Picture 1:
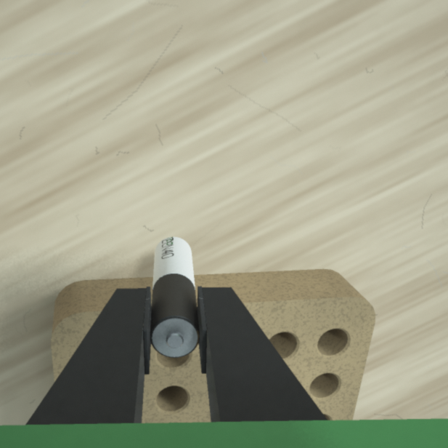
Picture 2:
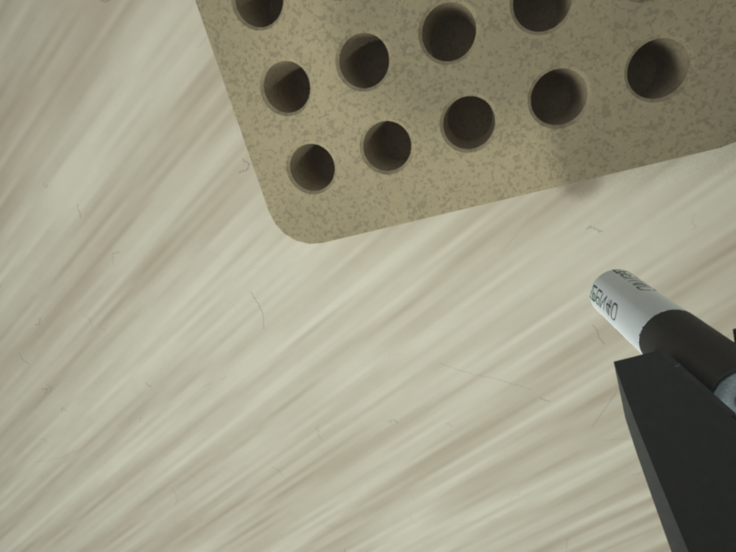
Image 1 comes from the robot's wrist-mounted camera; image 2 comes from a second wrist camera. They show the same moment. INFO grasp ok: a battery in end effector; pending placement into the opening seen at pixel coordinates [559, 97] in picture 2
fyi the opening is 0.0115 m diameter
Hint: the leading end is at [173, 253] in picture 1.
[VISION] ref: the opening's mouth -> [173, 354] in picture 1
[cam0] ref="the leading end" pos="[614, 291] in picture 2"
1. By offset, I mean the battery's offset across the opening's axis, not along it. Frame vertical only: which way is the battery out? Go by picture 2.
Toward the bottom

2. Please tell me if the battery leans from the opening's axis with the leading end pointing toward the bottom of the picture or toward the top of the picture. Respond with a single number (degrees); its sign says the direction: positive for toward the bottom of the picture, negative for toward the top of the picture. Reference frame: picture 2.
+3

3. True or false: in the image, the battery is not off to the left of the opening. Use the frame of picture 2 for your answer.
True

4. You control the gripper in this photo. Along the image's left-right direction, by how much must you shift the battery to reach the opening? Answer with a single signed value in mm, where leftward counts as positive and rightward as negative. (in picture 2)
+15 mm
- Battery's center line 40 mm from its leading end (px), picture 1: [174, 327]
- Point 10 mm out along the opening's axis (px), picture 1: [178, 372]
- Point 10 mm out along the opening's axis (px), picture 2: [566, 98]
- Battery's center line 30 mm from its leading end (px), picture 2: [690, 354]
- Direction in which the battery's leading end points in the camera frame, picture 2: [0.06, -0.30, 0.95]
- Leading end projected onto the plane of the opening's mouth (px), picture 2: [603, 275]
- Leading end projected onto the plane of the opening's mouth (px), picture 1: [167, 240]
